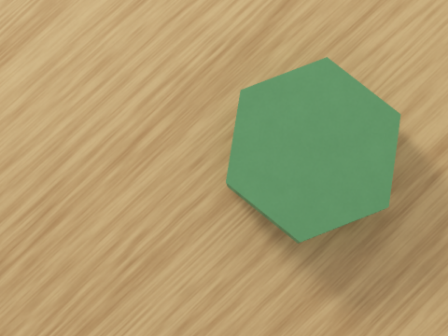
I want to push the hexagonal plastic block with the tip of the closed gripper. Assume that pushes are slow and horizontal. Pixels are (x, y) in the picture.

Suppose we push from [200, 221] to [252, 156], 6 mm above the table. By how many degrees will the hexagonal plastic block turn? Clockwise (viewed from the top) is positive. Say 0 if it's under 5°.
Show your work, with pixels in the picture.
In the picture, it goes mostly up.
The center of mass is at [312, 151].
The push's line passes left of the center of mass.
Pushing up, left of the center of mass, turns it clockwise.
Answer: 21
